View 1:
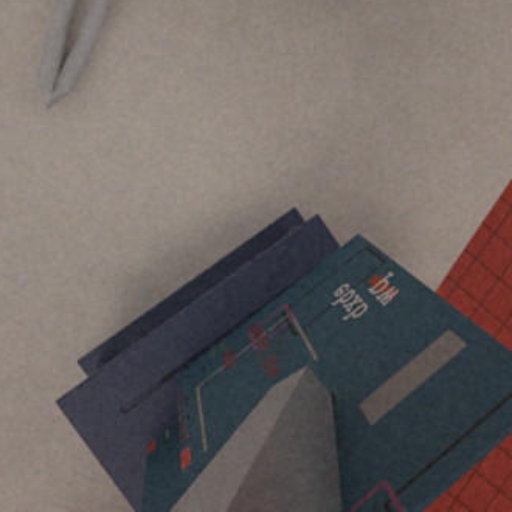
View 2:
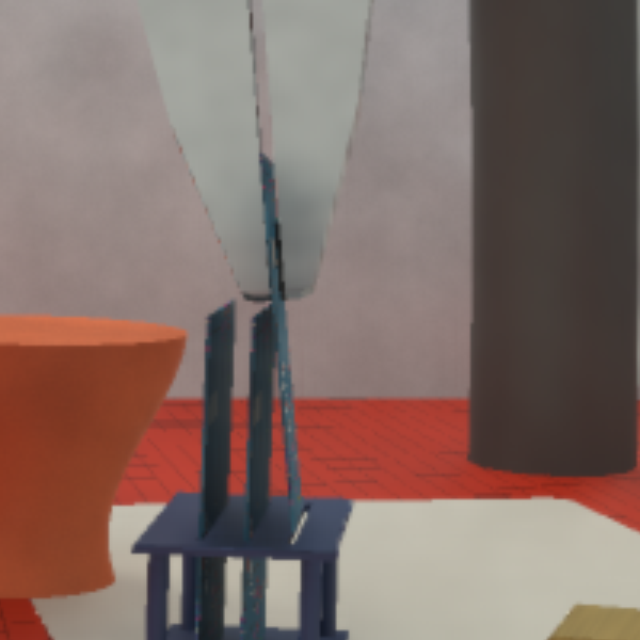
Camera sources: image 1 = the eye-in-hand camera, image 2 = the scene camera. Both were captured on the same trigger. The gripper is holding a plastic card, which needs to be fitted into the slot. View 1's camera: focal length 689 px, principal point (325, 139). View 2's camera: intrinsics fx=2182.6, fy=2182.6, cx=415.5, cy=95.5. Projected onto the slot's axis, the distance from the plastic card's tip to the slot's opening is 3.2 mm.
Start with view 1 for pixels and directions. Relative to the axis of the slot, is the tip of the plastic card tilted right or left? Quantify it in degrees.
2 degrees left

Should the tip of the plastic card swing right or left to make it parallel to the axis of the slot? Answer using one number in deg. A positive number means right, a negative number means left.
+2

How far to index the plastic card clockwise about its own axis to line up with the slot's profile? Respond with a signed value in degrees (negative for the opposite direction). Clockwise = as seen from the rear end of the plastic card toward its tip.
+3

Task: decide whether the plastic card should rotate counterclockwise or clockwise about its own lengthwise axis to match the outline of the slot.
Clockwise

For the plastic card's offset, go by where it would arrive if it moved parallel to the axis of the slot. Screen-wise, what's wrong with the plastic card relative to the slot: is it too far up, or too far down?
It's too far up on the screen.

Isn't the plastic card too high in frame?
Yes

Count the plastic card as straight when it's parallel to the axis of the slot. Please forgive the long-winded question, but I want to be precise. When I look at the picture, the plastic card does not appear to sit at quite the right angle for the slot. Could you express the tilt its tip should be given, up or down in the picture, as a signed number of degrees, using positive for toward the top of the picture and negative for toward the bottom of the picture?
-8°
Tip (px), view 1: (270, 304)
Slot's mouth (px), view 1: (221, 338)
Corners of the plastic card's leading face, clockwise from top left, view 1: (181, 373), (353, 236), (355, 239), (183, 375)
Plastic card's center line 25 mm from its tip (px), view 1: (289, 344)
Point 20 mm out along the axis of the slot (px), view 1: (227, 361)
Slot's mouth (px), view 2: (300, 522)
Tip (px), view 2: (297, 519)
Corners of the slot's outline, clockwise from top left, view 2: (305, 503), (311, 504), (294, 542), (287, 542)
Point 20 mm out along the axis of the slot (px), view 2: (303, 440)
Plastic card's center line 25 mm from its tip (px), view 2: (288, 413)
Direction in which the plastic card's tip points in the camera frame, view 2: [0.09, 0.99, -0.07]
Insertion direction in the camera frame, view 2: [-0.04, 1.00, -0.02]
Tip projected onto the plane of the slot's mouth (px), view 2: (296, 532)
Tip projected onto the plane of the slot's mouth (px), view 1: (268, 302)
